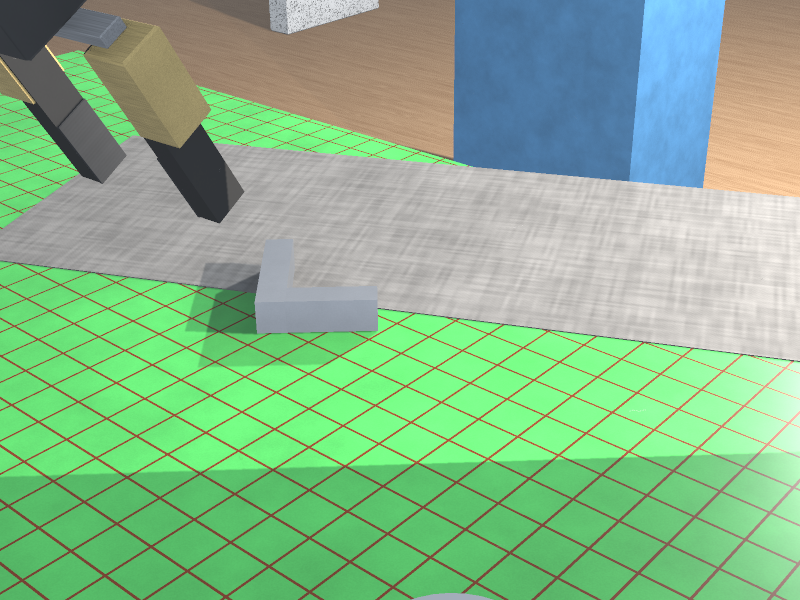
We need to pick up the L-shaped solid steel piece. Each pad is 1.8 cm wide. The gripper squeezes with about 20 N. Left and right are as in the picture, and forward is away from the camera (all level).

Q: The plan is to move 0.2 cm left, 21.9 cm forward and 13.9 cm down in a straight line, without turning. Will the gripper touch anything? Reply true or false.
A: true
